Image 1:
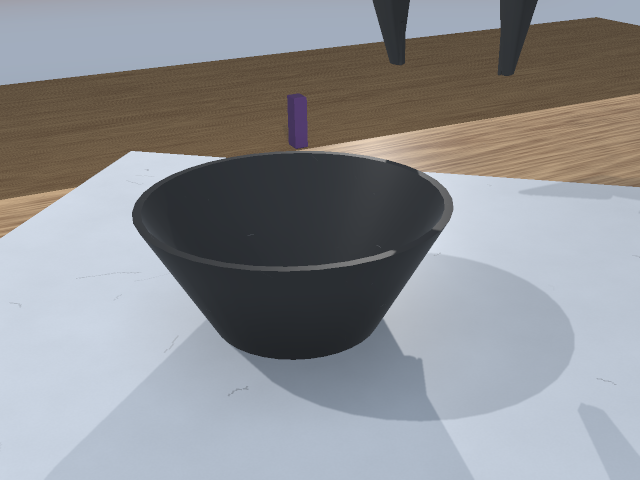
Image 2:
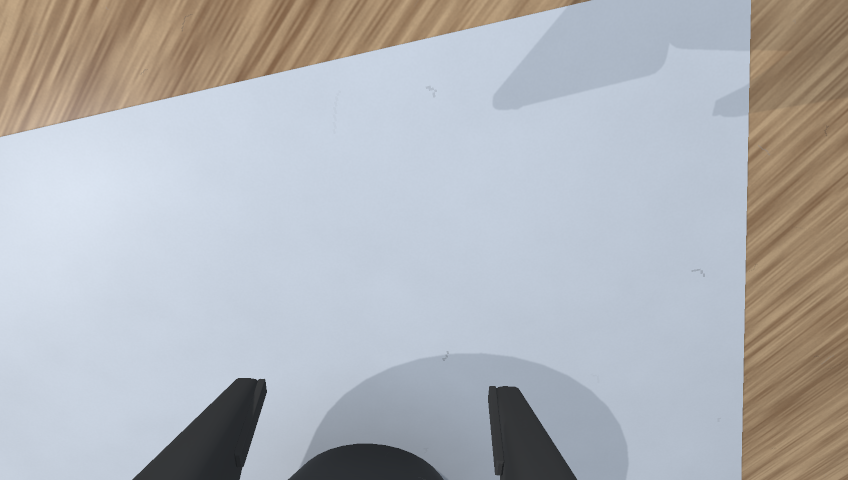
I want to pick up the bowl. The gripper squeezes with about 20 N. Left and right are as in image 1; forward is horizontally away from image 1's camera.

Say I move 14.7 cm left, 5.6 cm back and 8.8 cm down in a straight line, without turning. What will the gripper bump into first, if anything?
The bowl
